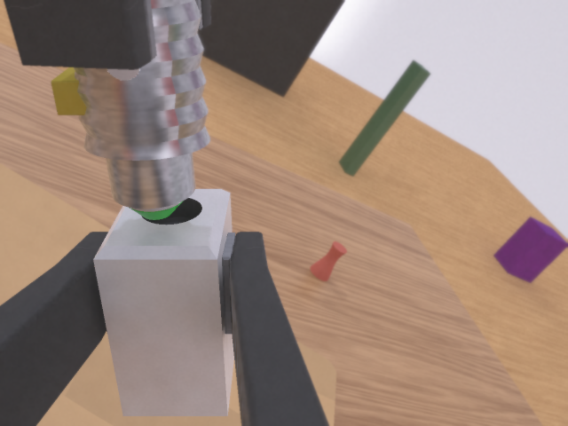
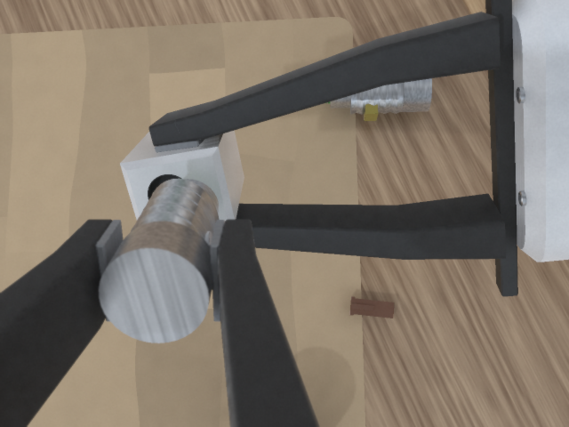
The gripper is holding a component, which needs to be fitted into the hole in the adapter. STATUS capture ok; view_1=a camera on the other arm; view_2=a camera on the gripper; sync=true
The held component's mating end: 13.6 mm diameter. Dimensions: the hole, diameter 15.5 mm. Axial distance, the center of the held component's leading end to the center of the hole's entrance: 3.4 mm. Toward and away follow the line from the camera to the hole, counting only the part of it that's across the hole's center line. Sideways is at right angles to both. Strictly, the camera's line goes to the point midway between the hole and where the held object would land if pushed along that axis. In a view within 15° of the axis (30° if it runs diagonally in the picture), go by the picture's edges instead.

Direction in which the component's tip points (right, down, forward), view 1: [0.01, 0.88, 0.48]
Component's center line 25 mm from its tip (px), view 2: (180, 229)
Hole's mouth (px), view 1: (171, 209)
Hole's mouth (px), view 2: (169, 195)
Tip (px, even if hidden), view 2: (192, 199)
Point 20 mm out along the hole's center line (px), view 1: (163, 135)
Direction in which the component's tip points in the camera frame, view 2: [-0.01, -0.38, 0.92]
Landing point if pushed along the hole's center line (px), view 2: (193, 196)
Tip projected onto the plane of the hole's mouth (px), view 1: (158, 225)
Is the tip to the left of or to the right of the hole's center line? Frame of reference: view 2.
Right
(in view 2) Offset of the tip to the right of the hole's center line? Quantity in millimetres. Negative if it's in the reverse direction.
+7
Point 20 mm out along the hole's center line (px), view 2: (157, 217)
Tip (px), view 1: (157, 213)
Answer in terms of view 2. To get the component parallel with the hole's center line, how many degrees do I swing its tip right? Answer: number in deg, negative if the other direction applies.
+1
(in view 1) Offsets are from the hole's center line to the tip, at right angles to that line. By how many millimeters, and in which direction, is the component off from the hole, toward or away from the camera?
7 mm toward the camera
